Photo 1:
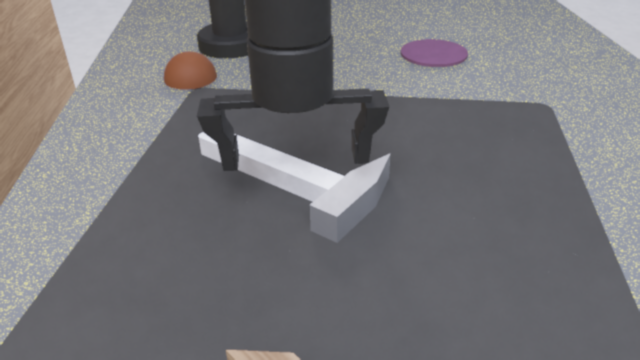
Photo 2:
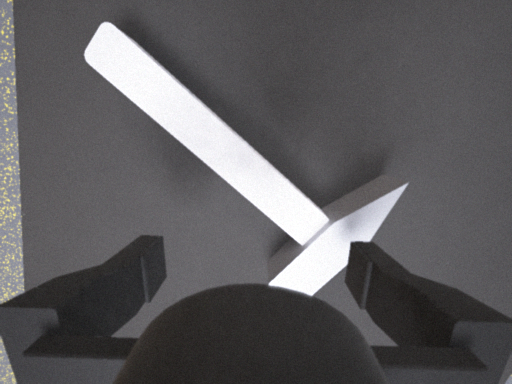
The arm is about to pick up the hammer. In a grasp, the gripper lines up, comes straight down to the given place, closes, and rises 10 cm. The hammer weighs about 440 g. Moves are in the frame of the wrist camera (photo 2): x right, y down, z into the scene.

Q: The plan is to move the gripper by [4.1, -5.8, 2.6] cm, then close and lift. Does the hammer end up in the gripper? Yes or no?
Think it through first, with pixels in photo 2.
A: Open fingertips: [249, 150] and [395, 153]
Their height above the table: 0.7 cm
Way in: a finger hits the hammer at [247, 146].
Answer: No

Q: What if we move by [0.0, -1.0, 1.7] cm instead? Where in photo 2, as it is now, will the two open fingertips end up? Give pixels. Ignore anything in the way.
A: [177, 229] and [335, 234]

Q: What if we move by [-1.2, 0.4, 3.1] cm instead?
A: [166, 247] and [307, 251]

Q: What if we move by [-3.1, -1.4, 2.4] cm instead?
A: [129, 222] and [278, 226]

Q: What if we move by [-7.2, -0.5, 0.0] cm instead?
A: [20, 246] and [201, 251]

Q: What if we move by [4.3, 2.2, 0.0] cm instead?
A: [252, 301] and [434, 306]

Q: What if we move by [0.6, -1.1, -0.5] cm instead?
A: [174, 236] and [364, 242]
